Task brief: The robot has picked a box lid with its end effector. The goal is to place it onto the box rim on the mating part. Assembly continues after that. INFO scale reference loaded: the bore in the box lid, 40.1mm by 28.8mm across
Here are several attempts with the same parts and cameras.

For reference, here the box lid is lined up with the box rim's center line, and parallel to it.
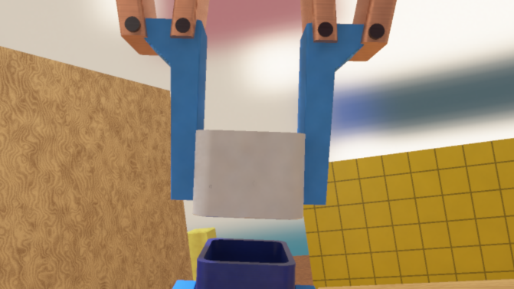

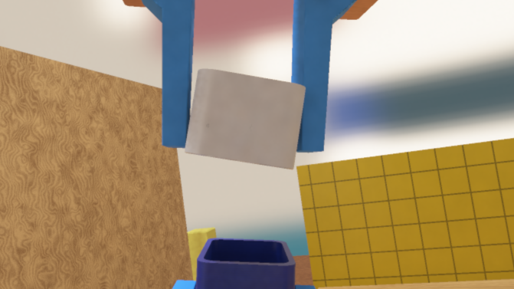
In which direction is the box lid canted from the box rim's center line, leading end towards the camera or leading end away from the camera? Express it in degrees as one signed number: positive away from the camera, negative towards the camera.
0.4
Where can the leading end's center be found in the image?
(235, 160)
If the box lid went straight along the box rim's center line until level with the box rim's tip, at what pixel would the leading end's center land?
(232, 250)

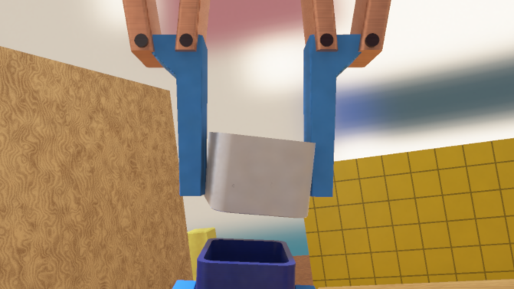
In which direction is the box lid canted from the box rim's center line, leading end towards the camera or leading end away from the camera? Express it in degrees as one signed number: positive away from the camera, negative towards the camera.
3.3
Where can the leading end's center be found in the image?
(250, 203)
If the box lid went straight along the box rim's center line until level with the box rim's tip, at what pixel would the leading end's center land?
(248, 241)

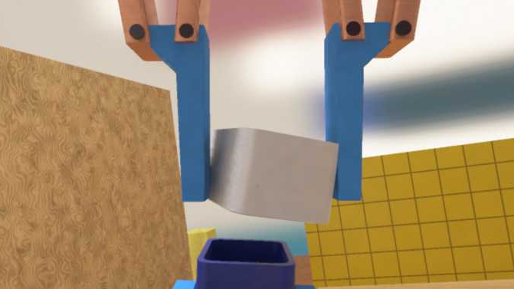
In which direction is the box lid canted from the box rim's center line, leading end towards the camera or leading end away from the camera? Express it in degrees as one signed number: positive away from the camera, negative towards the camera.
0.0
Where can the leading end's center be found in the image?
(260, 208)
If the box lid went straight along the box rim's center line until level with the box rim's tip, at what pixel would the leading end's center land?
(258, 248)

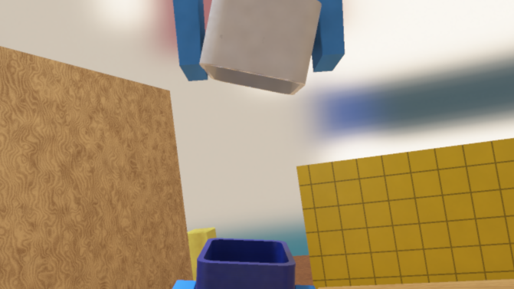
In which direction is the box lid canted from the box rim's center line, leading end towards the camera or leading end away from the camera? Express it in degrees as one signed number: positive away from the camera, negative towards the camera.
4.5
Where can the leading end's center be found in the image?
(252, 81)
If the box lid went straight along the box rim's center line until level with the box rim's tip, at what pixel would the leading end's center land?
(246, 249)

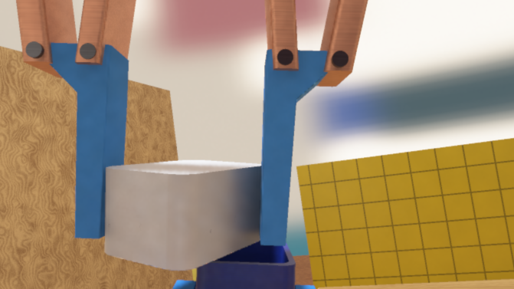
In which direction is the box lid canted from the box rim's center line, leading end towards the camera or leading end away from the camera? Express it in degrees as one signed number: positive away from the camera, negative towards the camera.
4.4
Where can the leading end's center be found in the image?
(188, 244)
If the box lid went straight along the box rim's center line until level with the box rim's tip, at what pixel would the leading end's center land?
(187, 252)
